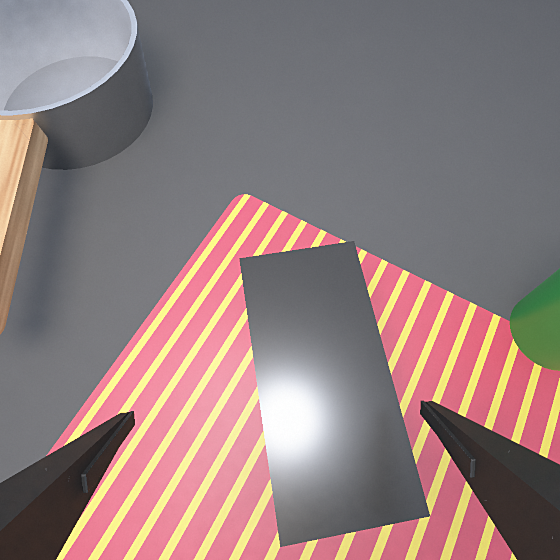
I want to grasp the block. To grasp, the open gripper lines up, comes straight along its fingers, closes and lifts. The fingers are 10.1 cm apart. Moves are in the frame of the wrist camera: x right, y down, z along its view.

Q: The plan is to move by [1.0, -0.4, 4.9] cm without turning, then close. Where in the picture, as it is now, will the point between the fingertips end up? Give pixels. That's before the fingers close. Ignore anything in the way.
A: [300, 368]

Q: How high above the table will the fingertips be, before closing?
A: 3.3 cm

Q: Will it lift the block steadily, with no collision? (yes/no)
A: yes

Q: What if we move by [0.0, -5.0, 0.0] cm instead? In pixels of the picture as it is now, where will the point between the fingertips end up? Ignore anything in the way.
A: [278, 271]

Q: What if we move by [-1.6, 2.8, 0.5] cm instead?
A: [235, 483]

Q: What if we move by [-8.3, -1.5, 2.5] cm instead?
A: [82, 356]

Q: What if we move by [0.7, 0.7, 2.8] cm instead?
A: [293, 404]

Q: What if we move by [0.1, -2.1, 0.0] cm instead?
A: [281, 352]

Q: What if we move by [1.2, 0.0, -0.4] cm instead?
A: [312, 416]

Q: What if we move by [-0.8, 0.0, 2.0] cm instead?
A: [260, 394]
